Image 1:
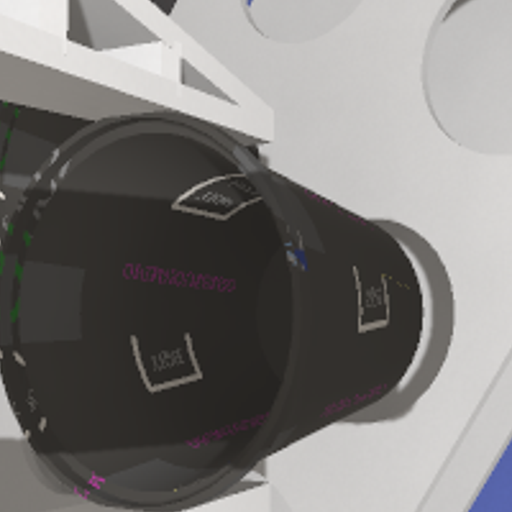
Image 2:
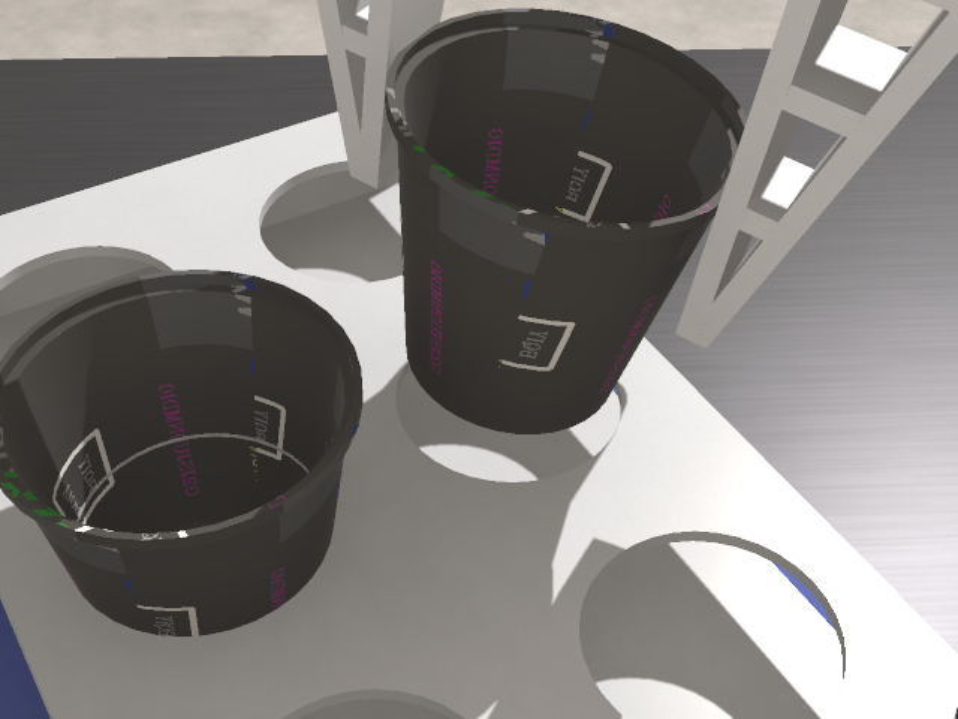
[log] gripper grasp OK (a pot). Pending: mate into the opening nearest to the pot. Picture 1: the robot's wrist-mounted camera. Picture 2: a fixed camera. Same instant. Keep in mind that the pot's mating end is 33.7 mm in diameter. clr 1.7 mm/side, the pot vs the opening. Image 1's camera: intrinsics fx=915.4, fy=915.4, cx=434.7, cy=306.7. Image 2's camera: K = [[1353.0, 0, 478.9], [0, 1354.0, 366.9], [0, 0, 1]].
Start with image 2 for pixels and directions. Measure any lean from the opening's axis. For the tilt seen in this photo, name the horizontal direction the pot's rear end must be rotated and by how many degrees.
Left, 8°
